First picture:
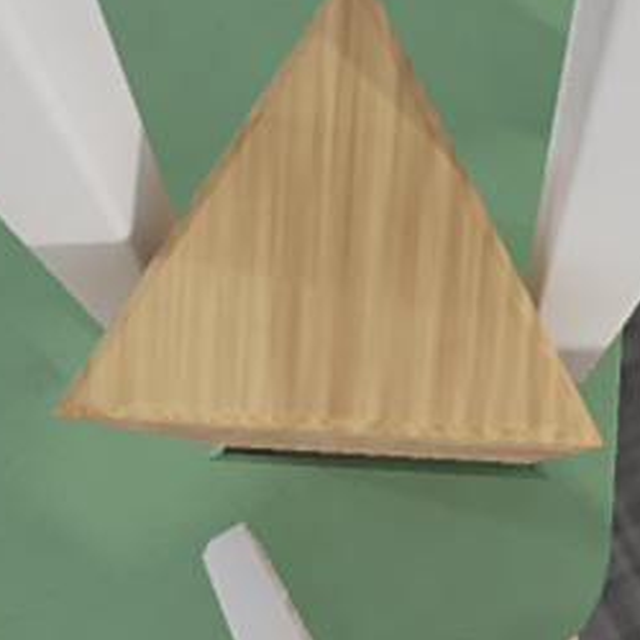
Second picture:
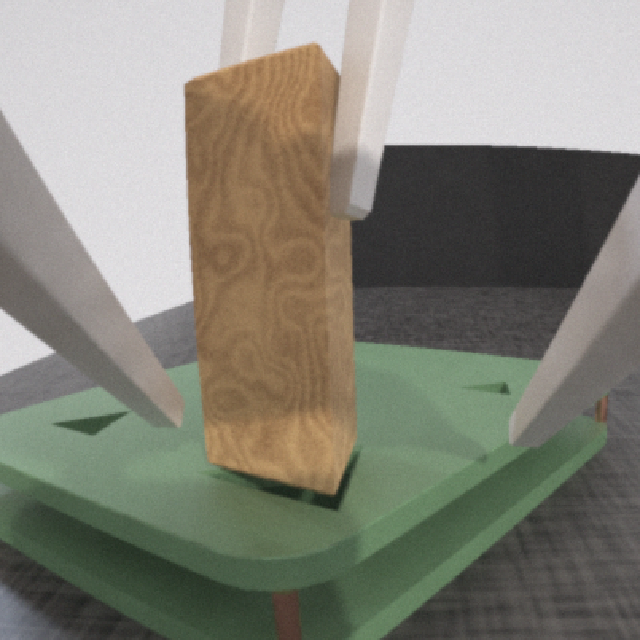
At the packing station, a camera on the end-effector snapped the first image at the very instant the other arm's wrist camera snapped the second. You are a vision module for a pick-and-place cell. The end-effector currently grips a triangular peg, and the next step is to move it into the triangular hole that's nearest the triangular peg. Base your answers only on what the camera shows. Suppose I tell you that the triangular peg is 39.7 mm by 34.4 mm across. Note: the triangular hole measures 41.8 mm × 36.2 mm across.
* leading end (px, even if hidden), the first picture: [382, 367]
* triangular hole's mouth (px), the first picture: [383, 371]
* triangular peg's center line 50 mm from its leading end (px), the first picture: [364, 328]
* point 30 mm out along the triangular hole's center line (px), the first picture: [373, 351]
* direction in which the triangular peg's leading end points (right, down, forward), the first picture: [0.00, 0.02, 1.00]
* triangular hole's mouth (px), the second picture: [298, 473]
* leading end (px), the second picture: [299, 467]
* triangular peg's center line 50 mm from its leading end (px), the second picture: [288, 252]
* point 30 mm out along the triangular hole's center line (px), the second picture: [291, 348]
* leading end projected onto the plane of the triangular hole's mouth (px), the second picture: [299, 473]
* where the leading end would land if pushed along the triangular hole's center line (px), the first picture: [383, 368]
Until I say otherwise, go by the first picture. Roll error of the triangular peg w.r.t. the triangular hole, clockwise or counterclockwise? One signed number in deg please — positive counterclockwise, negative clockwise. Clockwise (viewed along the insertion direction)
0.0
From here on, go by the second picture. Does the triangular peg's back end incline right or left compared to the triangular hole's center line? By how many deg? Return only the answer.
0.0 degrees
